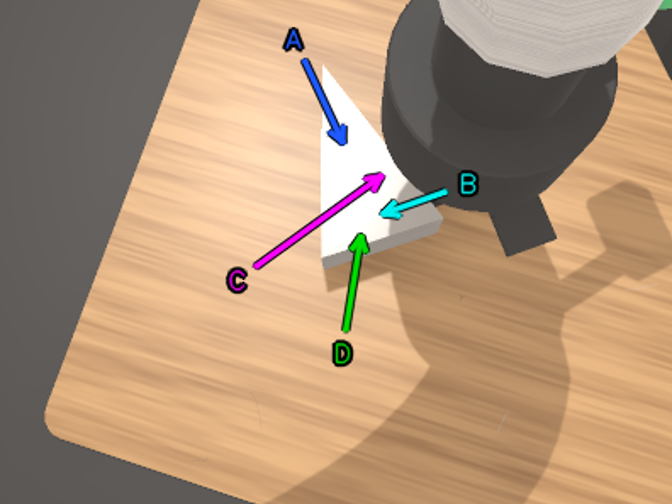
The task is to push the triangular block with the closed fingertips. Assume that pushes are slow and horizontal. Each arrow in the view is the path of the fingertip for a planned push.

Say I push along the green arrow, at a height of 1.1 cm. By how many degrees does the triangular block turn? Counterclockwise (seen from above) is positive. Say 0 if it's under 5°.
0
